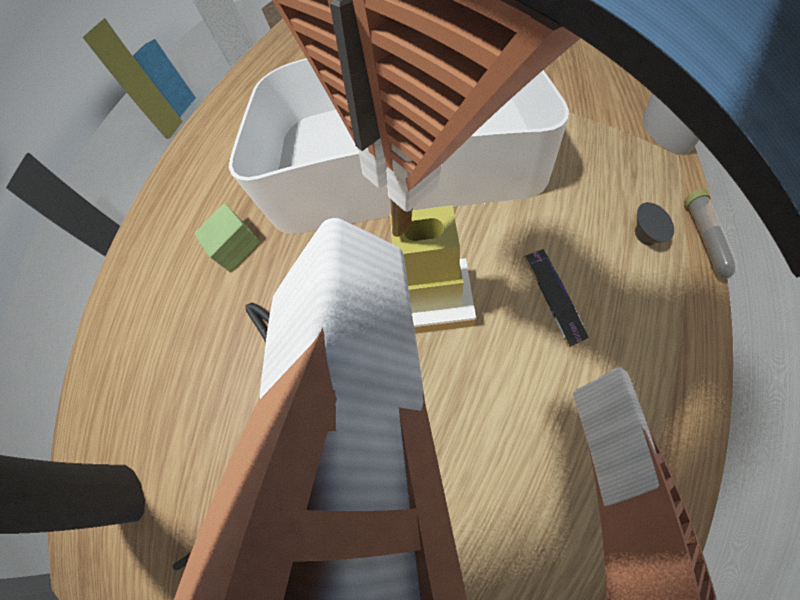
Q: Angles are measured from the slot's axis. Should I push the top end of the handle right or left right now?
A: Left
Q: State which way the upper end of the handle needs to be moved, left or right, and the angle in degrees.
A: Left, 7 degrees
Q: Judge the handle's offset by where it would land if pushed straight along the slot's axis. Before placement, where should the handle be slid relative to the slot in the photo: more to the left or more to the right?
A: It should be slid more to the right.
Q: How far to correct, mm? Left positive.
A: -10 mm
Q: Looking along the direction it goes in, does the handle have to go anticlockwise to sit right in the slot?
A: No
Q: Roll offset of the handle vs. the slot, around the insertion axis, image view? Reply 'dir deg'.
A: ccw 40
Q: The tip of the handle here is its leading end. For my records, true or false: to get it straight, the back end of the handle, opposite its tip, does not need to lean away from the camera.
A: False
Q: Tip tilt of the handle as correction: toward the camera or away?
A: As correction, the tip should be tilted 10° toward the camera.
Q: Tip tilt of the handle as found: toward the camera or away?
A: As found, the tip is tilted 10° away from the camera.
